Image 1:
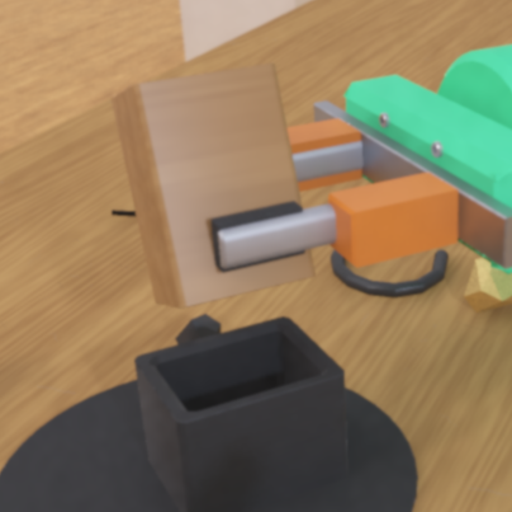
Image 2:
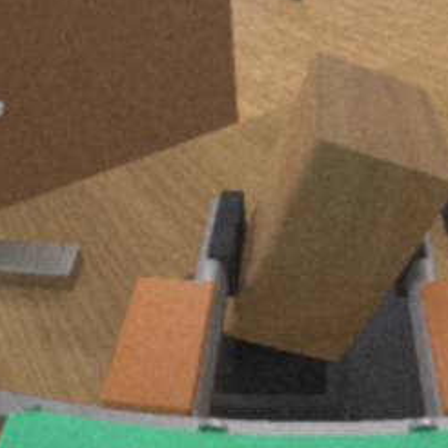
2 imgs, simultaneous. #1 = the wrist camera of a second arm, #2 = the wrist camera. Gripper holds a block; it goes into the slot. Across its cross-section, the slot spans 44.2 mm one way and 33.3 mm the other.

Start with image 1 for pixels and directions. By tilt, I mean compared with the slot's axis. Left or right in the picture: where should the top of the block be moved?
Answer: Right
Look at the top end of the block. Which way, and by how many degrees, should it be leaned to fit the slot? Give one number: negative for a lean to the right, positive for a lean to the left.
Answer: -7°
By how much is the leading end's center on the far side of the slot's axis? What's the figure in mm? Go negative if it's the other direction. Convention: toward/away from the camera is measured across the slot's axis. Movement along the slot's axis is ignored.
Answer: +5.1
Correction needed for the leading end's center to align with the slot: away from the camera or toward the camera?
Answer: Toward
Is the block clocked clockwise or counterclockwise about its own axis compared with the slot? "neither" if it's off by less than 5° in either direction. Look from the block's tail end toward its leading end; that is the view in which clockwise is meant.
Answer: neither
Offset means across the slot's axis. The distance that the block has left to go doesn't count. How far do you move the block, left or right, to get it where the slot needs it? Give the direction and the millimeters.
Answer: 1.0 mm left
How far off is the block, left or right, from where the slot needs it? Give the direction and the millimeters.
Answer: 1.0 mm right
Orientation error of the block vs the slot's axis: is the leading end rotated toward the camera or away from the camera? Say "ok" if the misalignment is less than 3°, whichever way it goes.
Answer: Toward
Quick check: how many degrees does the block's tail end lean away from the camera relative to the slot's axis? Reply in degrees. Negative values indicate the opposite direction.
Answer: +21
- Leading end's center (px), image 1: (234, 289)
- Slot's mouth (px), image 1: (237, 364)
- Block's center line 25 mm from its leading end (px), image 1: (217, 209)
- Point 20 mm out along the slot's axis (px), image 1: (232, 307)
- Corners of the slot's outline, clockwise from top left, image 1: (152, 359), (279, 324), (324, 369), (189, 409)
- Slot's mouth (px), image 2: (274, 335)
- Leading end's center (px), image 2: (285, 291)
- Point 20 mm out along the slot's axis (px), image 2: (271, 292)
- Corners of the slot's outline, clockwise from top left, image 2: (227, 285), (325, 286), (330, 391), (214, 390)
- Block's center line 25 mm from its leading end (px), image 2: (318, 230)
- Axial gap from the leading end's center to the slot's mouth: 23.4 mm
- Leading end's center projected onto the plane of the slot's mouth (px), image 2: (288, 341)
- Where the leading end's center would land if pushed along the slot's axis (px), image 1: (240, 356)
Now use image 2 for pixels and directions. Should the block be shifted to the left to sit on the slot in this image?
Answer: Yes
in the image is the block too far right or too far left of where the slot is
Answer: too far right
